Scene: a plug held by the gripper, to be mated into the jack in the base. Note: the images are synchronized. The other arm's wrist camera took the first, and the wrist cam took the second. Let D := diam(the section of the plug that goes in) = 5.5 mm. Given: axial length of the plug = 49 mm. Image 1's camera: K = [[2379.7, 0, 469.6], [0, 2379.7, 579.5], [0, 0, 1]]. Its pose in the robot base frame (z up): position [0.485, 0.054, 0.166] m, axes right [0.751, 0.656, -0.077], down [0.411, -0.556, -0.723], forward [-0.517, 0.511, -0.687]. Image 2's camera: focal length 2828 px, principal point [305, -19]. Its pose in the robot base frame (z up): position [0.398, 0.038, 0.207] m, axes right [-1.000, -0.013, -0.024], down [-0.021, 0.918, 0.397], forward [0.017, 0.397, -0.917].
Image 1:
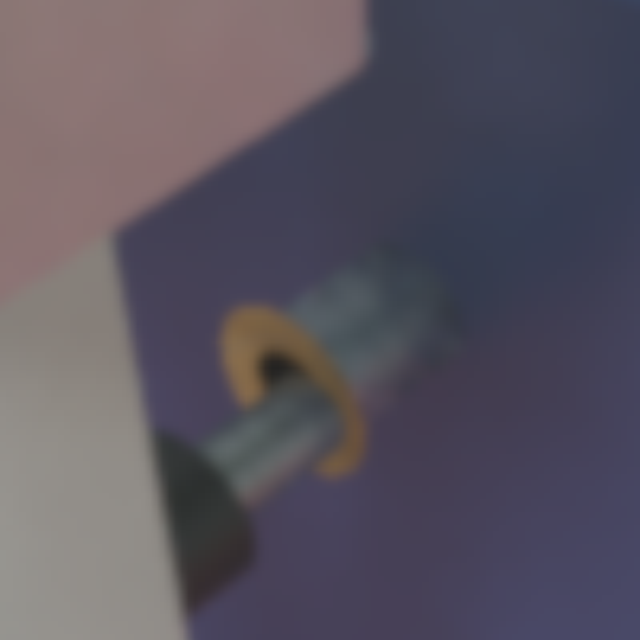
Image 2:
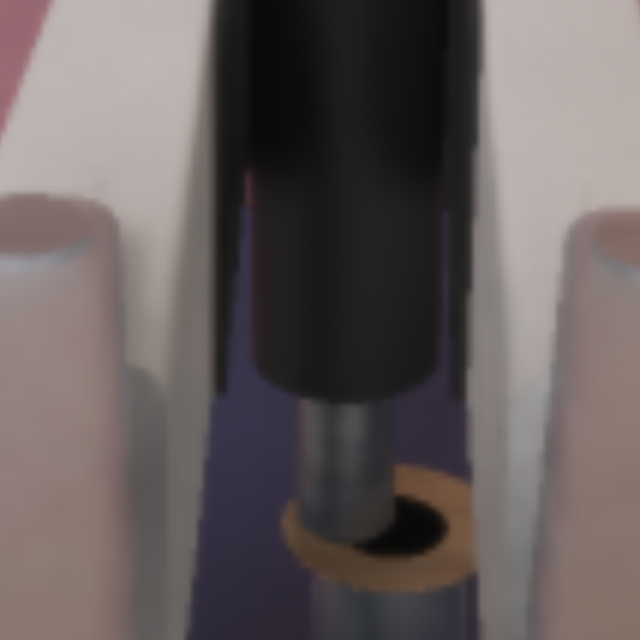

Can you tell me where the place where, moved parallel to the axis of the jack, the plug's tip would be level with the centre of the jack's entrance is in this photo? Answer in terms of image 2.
[344, 528]
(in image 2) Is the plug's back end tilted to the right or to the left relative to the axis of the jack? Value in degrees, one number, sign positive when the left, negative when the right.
0.7
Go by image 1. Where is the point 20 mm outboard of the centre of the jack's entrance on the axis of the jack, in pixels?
[52, 570]
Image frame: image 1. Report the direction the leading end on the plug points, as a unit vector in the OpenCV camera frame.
[0.65, -0.56, 0.52]
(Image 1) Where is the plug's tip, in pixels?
[320, 406]
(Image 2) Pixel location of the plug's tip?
[344, 525]
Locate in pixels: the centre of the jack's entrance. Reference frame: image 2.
[391, 526]
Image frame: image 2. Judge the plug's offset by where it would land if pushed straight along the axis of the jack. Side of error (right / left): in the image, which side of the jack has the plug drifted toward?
Left
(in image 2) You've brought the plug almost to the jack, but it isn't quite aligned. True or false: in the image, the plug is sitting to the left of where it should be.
True
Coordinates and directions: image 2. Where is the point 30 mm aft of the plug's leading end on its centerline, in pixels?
[348, 29]
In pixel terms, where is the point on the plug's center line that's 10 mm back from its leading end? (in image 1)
[206, 494]
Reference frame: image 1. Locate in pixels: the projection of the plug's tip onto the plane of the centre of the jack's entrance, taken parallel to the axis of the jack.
[322, 405]
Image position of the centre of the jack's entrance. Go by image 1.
[292, 392]
